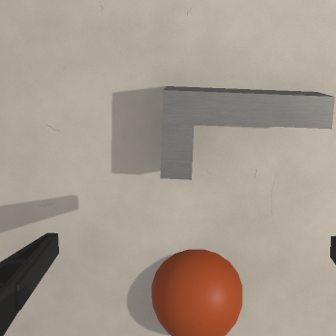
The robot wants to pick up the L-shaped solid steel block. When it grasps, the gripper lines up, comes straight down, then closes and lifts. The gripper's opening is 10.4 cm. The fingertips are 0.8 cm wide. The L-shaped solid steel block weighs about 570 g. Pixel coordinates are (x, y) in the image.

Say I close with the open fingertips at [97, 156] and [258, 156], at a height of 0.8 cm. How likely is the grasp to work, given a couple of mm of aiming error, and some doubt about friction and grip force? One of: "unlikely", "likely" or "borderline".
likely
